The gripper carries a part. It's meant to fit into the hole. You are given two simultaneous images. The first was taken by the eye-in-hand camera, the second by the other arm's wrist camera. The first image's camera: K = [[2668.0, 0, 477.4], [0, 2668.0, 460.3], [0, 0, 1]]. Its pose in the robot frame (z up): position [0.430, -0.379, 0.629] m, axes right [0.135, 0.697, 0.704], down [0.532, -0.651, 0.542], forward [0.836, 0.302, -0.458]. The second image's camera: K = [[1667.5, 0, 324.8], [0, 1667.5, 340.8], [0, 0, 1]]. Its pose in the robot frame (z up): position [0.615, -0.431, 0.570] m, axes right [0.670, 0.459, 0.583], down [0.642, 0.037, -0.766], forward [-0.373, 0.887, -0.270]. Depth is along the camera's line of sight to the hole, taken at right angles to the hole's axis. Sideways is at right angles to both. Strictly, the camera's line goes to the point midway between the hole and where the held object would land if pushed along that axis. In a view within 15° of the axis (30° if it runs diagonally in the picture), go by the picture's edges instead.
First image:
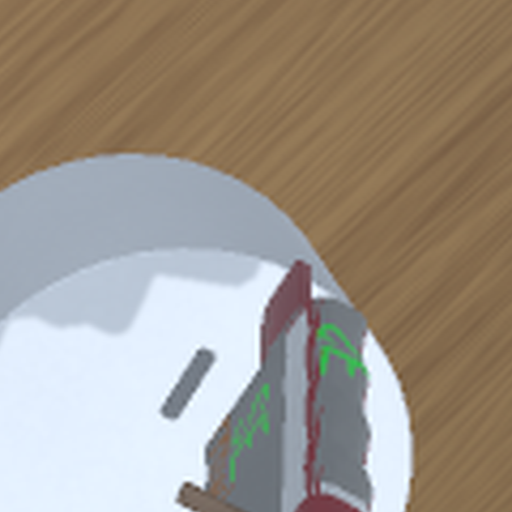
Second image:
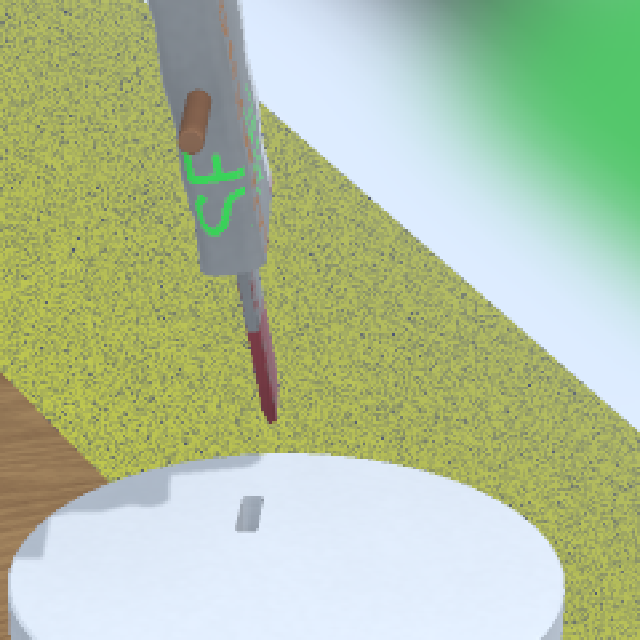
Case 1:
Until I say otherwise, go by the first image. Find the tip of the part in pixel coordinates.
(286, 281)

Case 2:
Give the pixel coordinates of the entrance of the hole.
(188, 384)

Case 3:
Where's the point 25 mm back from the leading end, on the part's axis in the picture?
(282, 472)

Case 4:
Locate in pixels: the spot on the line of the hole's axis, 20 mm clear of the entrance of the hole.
(250, 507)

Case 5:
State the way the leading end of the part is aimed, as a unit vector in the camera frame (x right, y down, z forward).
[-0.05, -0.51, 0.86]

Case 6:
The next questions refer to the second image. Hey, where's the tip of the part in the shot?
(273, 409)

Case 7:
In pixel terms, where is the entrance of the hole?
(249, 513)

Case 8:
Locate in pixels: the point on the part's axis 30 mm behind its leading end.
(198, 13)

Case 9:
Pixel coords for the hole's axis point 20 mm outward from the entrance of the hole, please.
(248, 223)

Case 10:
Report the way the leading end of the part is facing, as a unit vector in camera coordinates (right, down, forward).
[0.14, 0.85, 0.52]

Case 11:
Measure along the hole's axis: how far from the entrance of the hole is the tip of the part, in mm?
3.3 mm

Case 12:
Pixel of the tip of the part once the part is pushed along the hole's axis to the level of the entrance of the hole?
(273, 452)

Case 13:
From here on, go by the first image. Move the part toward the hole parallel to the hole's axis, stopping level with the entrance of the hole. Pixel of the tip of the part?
(275, 264)

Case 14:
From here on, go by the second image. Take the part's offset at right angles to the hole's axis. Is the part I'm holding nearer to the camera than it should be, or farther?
It's farther than it should be.

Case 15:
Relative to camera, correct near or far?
Near

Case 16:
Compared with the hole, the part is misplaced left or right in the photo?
Right

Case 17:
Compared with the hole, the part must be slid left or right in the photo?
Left

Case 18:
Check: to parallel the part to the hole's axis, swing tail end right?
Yes

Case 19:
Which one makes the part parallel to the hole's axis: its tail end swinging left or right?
Right

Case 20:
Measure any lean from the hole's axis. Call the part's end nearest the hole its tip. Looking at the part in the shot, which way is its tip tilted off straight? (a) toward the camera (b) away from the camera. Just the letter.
b

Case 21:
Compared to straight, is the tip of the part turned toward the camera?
No

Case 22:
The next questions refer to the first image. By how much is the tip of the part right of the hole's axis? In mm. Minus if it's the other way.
9.2

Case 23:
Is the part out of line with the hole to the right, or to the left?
right

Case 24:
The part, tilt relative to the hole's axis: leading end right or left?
Right
